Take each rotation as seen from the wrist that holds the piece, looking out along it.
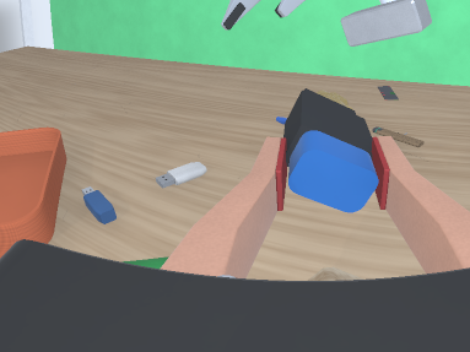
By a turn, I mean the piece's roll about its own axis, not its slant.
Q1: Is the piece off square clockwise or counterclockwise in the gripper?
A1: Clockwise

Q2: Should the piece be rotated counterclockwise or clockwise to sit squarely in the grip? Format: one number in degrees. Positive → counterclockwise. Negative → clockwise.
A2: +26

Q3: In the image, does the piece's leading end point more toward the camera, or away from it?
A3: Away
